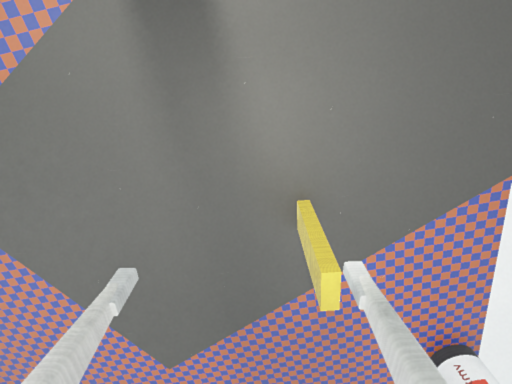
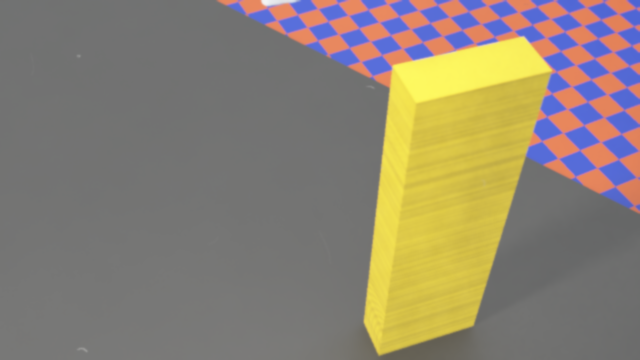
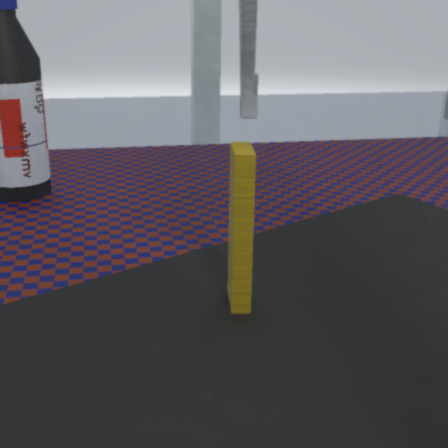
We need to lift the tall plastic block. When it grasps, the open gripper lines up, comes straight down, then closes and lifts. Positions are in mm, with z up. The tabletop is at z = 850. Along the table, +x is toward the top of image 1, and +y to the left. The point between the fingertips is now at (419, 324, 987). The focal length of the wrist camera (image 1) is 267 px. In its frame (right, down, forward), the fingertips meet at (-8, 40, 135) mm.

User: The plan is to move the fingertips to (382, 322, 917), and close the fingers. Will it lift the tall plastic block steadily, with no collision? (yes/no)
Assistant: no
